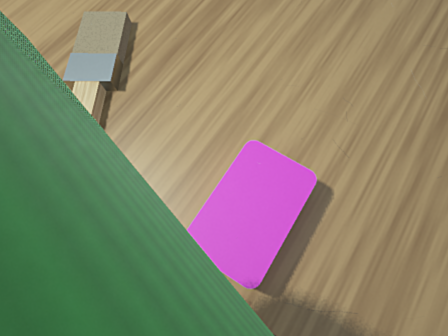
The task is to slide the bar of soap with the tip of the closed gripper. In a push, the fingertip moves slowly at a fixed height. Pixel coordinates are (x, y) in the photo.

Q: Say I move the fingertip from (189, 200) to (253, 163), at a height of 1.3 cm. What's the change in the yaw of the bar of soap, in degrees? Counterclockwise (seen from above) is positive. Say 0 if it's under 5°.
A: -16
